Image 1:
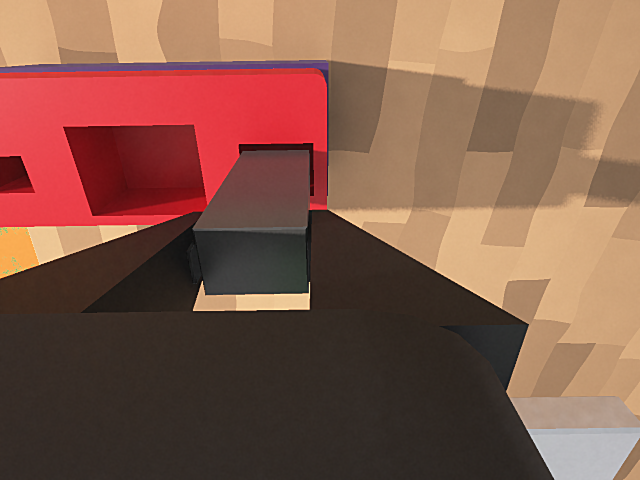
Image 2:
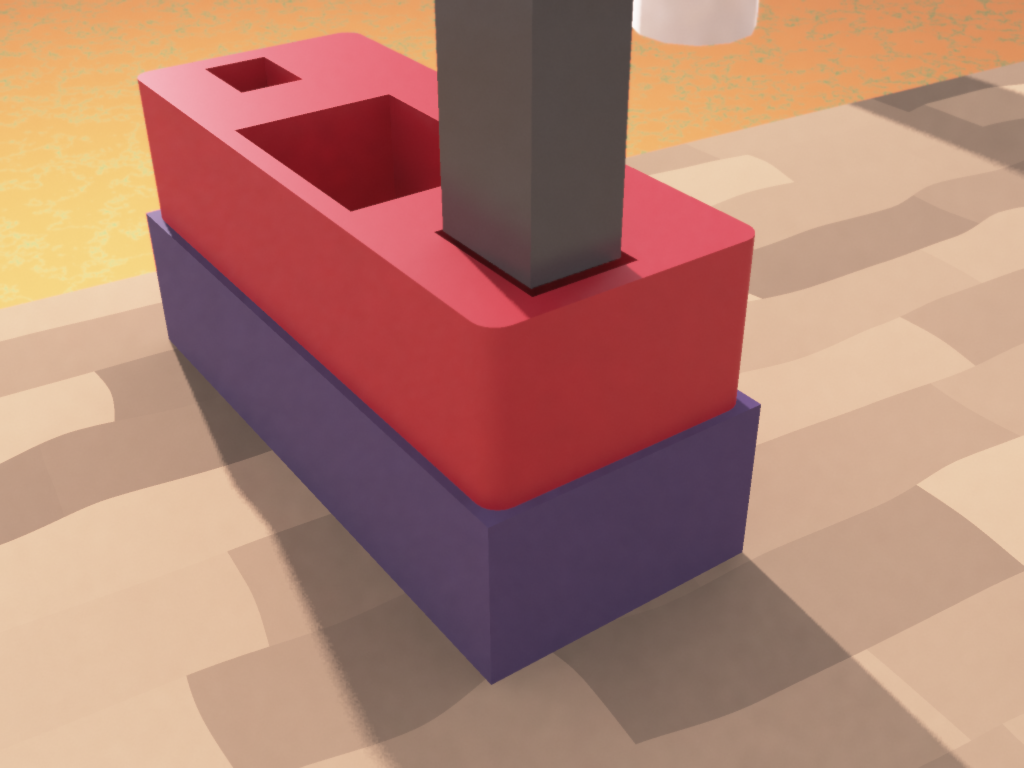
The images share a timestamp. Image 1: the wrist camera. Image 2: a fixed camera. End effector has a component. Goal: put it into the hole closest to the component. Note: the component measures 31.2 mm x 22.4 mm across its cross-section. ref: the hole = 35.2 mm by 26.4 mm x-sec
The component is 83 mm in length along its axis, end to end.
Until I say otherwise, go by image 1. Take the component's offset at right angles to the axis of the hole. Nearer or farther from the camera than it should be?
farther

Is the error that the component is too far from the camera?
Yes

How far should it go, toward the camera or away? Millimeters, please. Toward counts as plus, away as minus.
+0.9 mm
